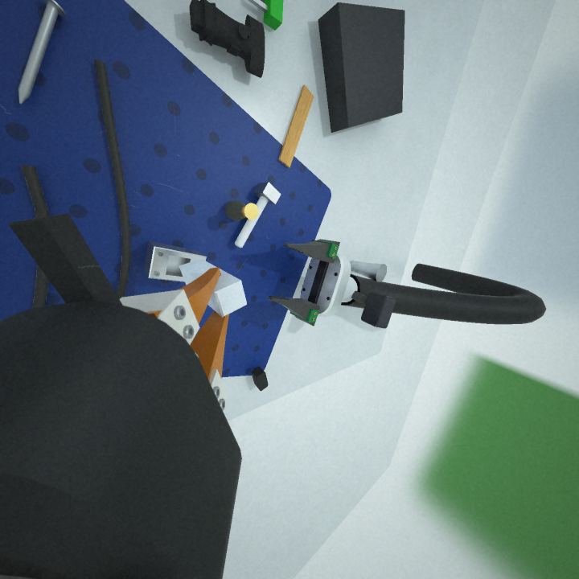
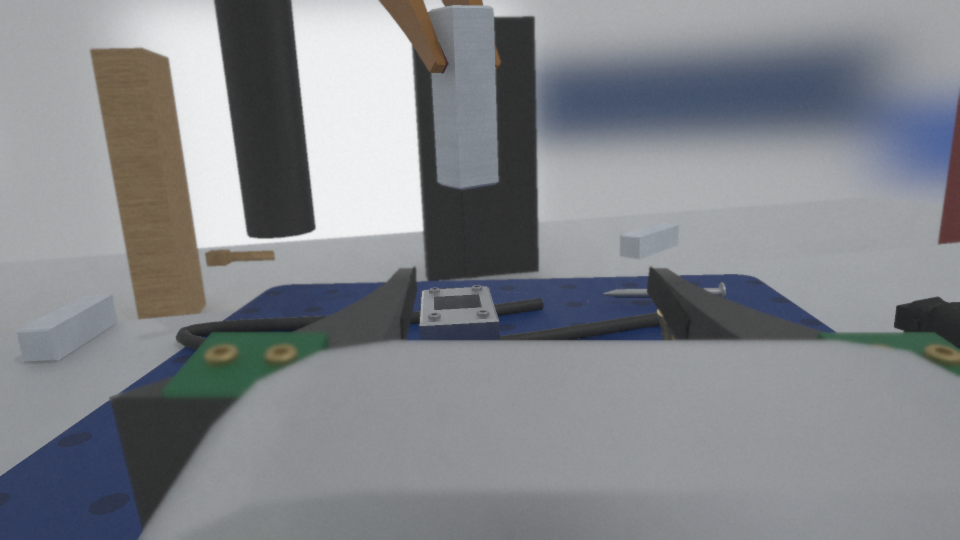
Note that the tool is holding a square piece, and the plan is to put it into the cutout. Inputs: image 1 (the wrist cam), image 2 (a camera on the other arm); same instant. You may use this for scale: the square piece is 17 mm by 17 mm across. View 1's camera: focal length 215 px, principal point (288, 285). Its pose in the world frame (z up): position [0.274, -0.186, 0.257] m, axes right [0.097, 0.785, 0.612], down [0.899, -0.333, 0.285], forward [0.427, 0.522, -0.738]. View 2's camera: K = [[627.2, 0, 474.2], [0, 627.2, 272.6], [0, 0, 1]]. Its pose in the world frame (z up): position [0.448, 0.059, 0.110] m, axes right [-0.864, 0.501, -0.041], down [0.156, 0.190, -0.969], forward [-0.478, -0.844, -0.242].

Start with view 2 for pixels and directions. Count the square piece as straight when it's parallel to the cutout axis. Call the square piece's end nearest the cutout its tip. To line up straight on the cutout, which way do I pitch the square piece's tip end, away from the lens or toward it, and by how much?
Toward the lens, 4°
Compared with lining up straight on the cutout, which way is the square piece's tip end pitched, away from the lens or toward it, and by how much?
Away from the lens, 4°
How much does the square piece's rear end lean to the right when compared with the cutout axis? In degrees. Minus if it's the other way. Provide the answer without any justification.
0
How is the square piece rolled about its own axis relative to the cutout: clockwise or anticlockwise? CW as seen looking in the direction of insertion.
anticlockwise
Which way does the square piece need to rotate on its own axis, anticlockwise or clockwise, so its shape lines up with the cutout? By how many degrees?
clockwise, 29°
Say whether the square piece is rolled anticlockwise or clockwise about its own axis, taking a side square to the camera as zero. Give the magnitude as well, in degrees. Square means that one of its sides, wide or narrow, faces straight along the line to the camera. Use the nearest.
anticlockwise, 32°
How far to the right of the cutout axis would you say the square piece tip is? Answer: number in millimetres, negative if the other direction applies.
6.3
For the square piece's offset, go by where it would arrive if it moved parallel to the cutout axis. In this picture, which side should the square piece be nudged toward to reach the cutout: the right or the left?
It should be nudged toward the left.
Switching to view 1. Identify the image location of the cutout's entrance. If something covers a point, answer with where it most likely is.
(178, 266)
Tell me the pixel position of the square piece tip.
(193, 271)
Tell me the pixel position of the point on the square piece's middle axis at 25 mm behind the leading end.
(206, 280)
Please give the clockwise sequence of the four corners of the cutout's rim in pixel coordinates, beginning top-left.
(169, 255), (190, 258), (186, 277), (165, 274)
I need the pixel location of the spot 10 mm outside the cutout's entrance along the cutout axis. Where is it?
(181, 269)
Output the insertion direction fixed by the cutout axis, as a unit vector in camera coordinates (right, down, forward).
[-0.61, -0.28, 0.74]
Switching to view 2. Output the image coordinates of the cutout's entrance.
(457, 301)
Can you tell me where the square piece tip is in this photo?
(467, 184)
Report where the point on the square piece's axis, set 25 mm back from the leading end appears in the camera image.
(465, 118)
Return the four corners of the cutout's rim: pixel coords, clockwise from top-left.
(434, 296), (478, 294), (482, 307), (434, 310)
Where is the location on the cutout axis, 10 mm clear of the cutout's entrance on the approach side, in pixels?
(456, 278)
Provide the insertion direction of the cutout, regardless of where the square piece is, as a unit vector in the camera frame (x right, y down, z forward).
[0.04, 0.97, 0.24]
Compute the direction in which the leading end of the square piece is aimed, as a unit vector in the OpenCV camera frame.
[0.04, 0.95, 0.31]
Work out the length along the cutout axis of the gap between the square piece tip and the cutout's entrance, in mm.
46.9 mm
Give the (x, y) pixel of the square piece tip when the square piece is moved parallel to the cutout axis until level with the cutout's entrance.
(472, 300)
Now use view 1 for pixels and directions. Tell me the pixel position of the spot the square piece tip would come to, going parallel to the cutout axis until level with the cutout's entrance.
(179, 260)
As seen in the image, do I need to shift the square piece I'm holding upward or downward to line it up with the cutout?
downward
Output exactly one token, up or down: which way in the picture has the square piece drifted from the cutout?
up
